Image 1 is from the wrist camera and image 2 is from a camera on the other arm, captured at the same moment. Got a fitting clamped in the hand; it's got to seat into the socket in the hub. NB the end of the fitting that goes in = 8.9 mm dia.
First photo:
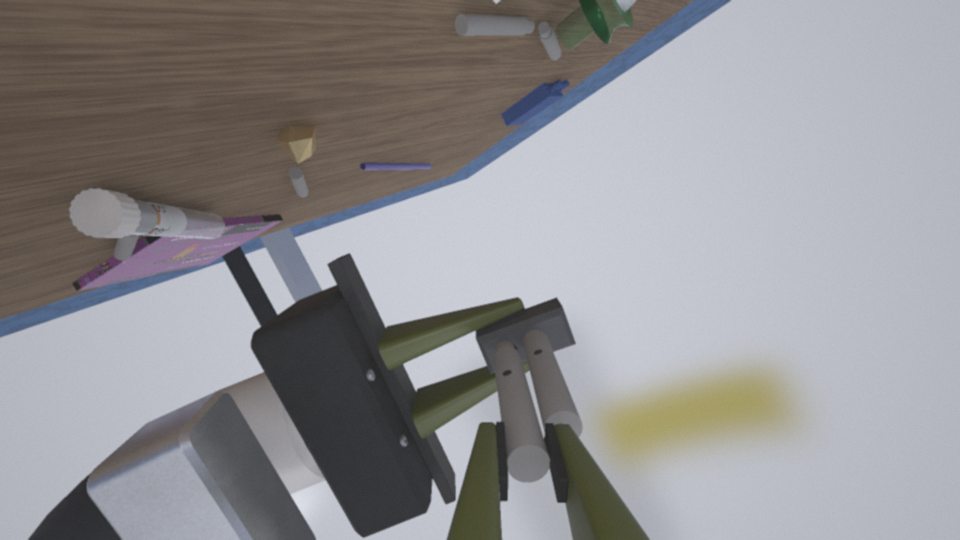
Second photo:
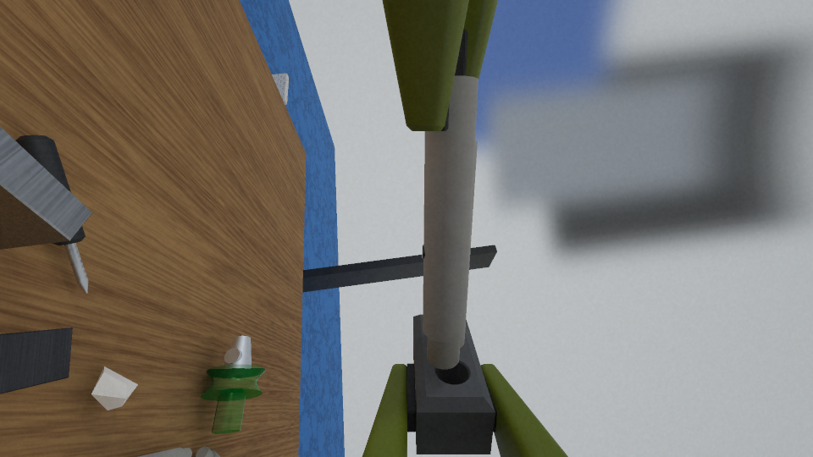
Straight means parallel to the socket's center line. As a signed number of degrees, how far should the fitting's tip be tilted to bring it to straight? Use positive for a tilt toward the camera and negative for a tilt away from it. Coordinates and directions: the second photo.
-1.9°
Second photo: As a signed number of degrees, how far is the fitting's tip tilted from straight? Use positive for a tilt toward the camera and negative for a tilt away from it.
+1.9°
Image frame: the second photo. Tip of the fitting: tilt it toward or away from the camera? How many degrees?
Away, 1.9°
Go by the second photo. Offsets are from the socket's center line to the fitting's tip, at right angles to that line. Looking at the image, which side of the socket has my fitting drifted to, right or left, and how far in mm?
Left, 2.8 mm
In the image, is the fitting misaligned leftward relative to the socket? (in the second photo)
Yes
